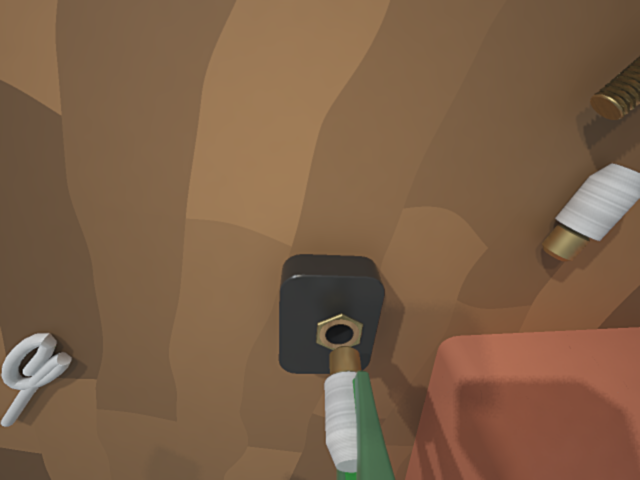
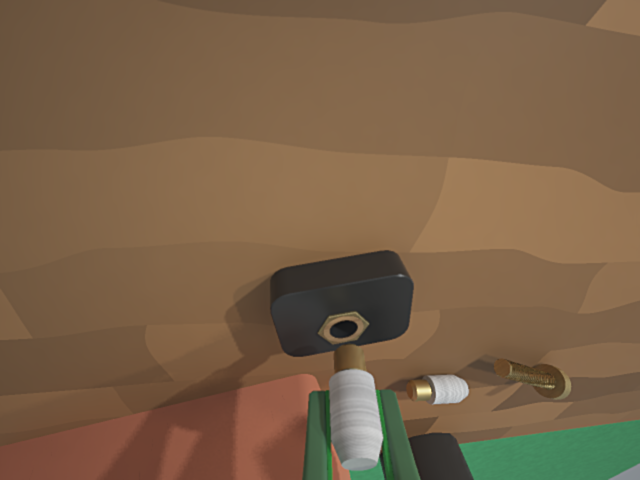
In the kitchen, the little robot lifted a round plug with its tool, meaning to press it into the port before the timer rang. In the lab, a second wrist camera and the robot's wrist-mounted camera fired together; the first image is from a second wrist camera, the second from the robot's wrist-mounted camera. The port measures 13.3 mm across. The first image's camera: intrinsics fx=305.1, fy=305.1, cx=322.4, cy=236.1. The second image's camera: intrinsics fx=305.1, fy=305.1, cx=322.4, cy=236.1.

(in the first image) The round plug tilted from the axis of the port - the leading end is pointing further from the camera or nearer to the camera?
nearer
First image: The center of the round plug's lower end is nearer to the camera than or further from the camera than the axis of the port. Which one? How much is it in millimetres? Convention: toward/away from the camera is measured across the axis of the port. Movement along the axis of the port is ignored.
0.3 mm further
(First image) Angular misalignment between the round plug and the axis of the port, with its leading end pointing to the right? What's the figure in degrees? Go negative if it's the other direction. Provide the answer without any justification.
3
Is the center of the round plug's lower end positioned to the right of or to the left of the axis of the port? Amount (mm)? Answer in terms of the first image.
1.0 mm right
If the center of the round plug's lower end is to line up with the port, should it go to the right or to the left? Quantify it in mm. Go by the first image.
1.0 mm left
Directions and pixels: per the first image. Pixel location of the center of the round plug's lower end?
(344, 351)
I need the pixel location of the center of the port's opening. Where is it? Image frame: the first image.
(339, 334)
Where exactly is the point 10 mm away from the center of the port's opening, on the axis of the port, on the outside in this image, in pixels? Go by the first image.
(341, 352)
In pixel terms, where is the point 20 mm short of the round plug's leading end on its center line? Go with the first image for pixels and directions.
(348, 399)
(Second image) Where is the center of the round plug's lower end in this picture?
(348, 349)
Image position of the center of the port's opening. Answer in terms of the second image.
(343, 329)
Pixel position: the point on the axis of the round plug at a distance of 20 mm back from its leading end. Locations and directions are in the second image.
(352, 397)
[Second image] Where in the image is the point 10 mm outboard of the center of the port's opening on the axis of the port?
(348, 349)
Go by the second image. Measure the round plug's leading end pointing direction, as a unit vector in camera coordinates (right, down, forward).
[-0.02, -0.59, 0.81]
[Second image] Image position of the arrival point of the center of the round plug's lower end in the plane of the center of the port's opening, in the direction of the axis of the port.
(343, 330)
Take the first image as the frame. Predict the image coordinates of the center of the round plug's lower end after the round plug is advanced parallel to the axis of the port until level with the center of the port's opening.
(341, 334)
